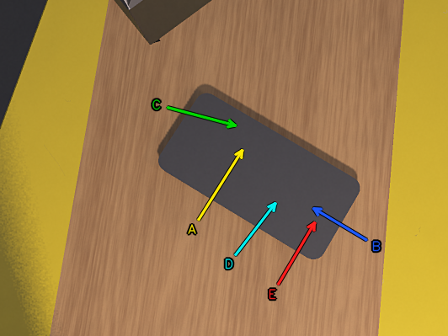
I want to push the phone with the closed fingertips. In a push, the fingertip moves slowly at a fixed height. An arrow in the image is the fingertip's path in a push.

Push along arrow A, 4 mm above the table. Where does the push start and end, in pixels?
From [198, 219] to [242, 150]

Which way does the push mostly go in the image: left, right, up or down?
up

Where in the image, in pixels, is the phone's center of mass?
[259, 175]

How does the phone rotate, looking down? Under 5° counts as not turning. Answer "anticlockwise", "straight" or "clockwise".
clockwise
